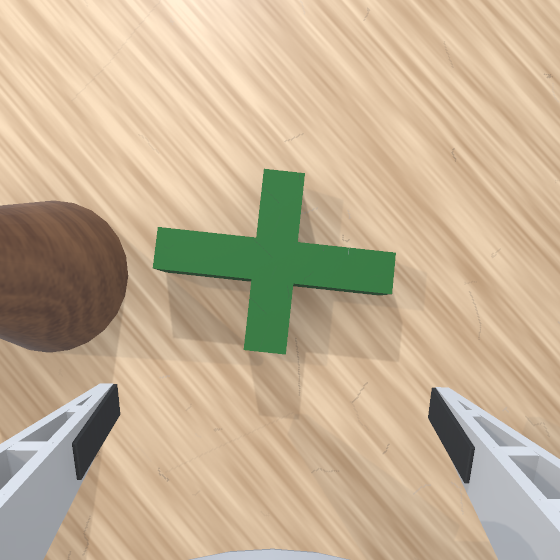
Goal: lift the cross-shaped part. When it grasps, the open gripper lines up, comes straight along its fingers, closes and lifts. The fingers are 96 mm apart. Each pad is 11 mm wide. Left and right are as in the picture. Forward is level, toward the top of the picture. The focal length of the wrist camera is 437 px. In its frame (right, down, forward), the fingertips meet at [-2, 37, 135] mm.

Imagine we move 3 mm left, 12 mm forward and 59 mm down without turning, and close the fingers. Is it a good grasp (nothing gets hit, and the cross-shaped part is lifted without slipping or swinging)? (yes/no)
yes

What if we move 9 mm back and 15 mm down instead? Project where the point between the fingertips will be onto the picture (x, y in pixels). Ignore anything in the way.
[274, 417]

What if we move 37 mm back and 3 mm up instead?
[274, 530]

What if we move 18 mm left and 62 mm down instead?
[236, 371]

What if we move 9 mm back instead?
[274, 432]

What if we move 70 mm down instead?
[275, 368]

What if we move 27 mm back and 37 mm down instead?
[275, 452]

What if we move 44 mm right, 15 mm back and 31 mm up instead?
[457, 492]

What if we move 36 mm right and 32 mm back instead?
[392, 508]
